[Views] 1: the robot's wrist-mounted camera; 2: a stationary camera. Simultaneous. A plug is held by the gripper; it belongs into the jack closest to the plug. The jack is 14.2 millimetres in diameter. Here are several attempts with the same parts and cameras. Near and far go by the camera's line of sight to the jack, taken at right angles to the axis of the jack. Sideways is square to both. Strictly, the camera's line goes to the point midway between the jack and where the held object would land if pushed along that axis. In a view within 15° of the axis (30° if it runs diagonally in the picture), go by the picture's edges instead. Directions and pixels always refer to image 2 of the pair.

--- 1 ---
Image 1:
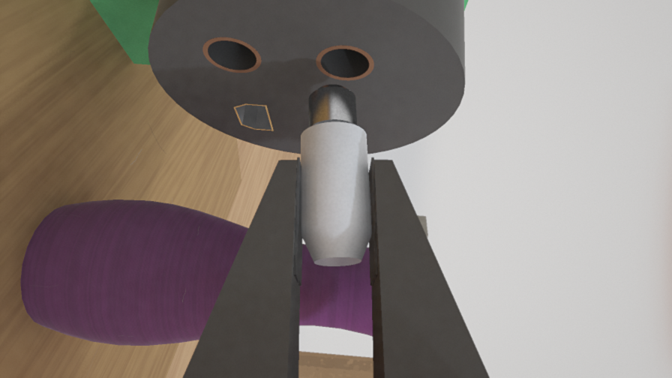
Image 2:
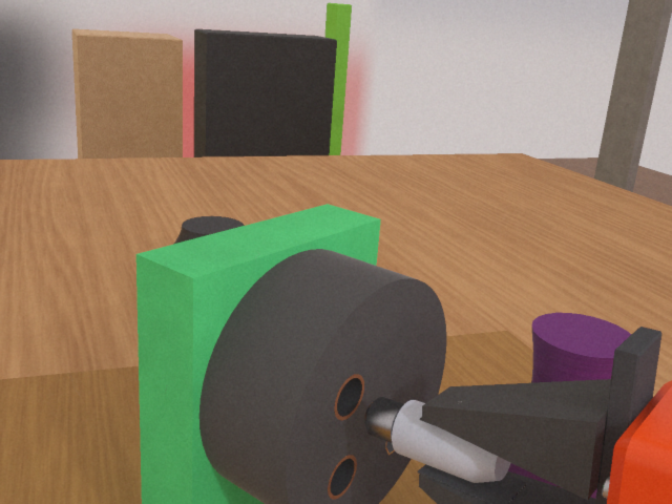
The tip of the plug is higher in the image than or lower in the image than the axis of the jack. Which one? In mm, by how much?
1.9 mm lower
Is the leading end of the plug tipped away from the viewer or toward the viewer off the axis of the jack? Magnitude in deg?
4° away
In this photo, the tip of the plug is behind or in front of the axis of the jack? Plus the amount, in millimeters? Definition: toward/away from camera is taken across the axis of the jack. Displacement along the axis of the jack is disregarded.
2.4 mm behind
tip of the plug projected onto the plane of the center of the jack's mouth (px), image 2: [350, 403]

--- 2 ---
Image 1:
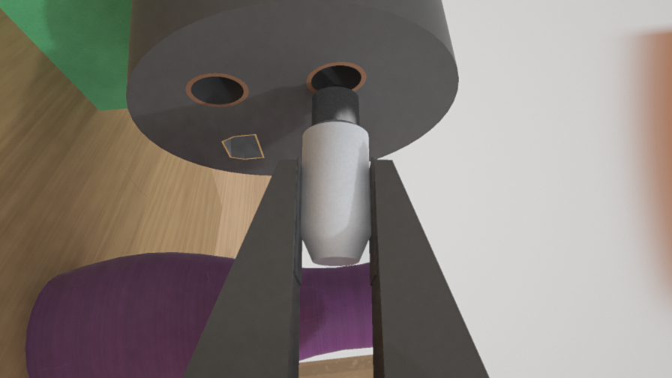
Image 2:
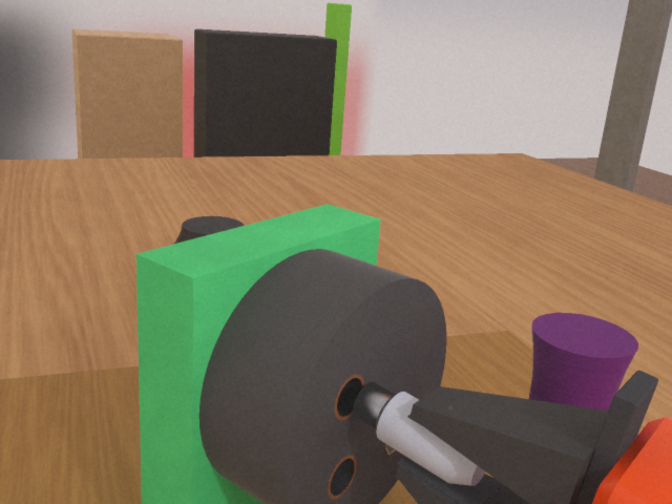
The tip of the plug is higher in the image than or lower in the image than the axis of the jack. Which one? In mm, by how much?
1.8 mm higher
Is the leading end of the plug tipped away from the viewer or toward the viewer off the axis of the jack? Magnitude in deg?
3° toward
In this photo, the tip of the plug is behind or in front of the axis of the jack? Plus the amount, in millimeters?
3.3 mm behind
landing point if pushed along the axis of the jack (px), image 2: [356, 394]

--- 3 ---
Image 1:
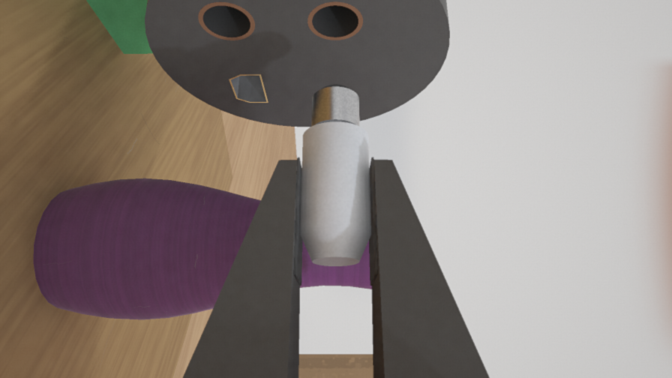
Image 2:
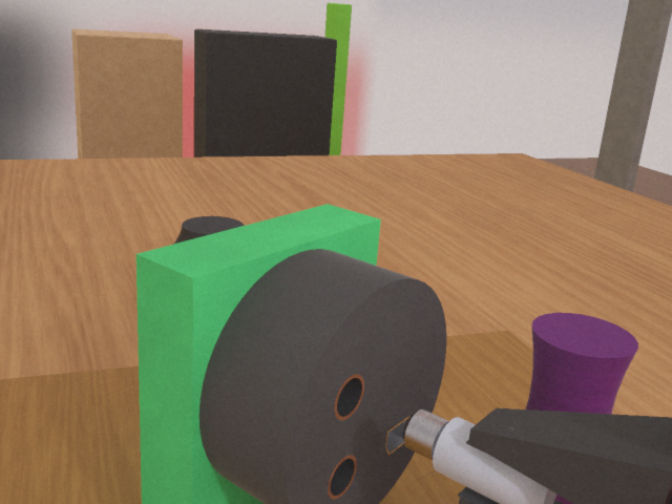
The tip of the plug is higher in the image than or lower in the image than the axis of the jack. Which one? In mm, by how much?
0.0 mm
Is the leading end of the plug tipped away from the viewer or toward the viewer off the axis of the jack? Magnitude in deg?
0°
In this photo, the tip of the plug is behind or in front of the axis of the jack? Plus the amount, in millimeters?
0.0 mm
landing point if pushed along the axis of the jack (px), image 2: [349, 397]

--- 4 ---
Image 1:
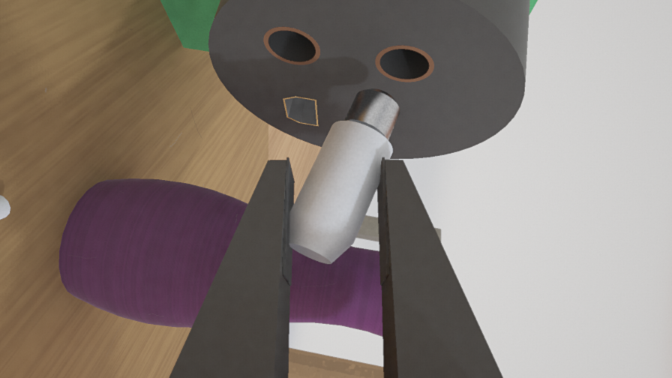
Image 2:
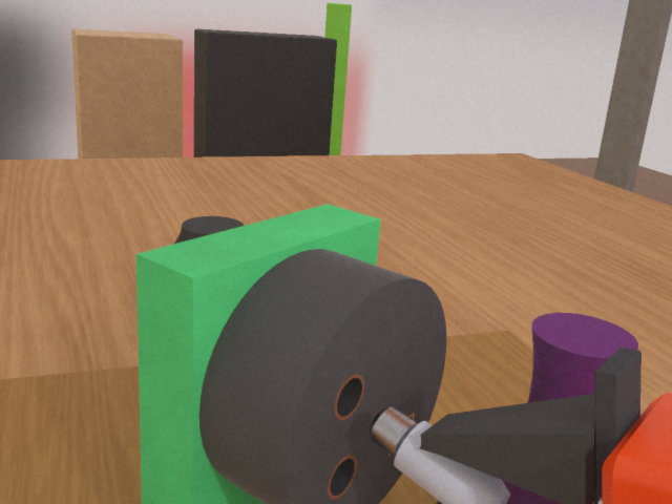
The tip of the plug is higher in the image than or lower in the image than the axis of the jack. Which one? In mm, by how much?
2.8 mm lower
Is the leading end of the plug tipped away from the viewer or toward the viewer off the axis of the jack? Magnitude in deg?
8° toward
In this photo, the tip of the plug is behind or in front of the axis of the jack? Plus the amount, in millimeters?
4.7 mm behind
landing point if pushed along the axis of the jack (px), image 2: [352, 407]

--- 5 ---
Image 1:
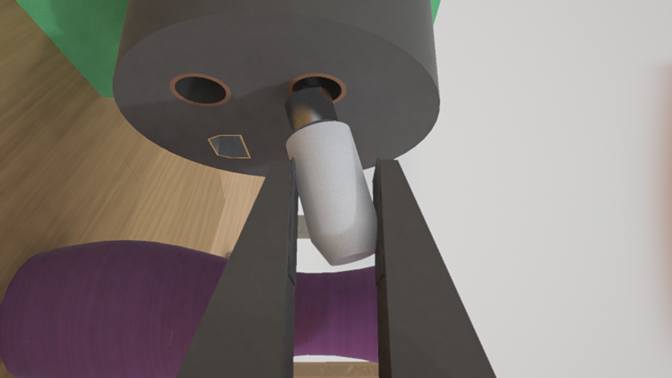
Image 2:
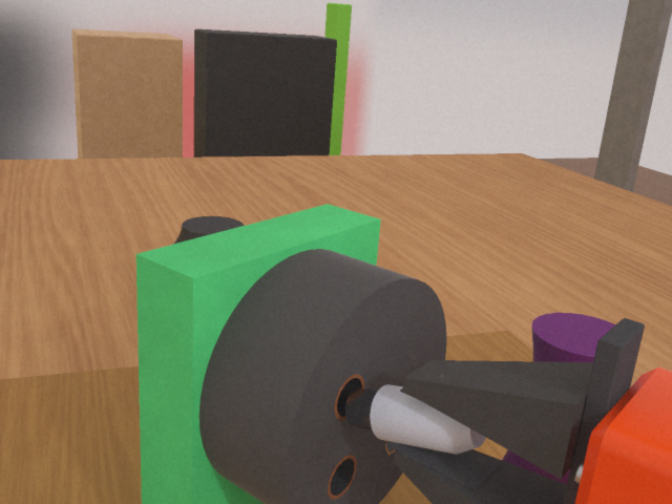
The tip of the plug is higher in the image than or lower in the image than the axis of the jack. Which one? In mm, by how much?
2.5 mm lower
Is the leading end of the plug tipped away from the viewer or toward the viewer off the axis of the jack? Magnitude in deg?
8° away
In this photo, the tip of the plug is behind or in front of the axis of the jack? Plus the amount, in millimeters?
1.9 mm behind
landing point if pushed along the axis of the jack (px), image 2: [349, 404]
